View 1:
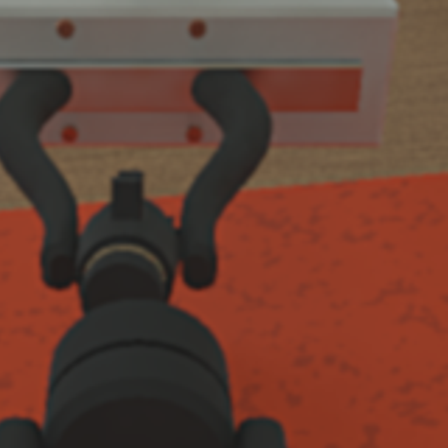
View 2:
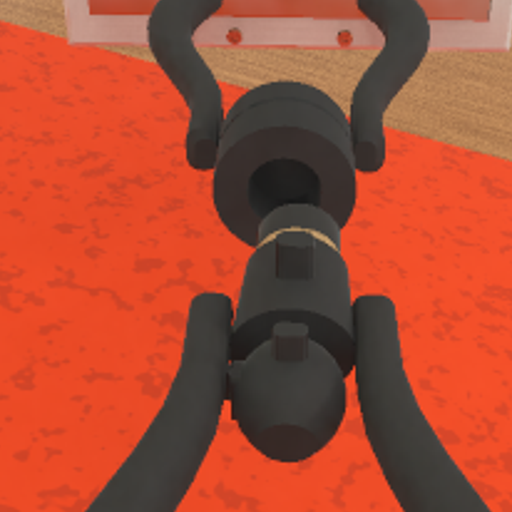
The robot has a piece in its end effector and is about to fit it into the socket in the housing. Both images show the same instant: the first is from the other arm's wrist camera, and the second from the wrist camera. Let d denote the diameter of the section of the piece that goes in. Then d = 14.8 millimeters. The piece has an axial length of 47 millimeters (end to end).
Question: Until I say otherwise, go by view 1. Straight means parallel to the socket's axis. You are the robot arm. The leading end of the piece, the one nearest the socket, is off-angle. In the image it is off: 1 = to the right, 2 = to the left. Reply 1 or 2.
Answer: 2

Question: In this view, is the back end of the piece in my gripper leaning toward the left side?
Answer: No

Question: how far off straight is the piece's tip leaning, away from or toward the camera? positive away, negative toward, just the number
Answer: -9°

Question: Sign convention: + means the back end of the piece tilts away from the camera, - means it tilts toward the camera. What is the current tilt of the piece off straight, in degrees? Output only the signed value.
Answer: +9

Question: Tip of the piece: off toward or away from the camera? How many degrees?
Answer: Toward, 9°

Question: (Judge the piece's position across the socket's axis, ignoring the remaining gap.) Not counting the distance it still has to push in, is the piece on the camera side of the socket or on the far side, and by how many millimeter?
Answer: On the camera side, 2.5 mm.

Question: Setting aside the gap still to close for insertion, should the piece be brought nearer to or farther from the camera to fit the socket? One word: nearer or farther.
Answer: farther

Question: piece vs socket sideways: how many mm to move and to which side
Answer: 2.9 mm, right

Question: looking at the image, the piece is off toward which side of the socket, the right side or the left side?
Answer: the left side

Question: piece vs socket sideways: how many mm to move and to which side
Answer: 2.9 mm, right
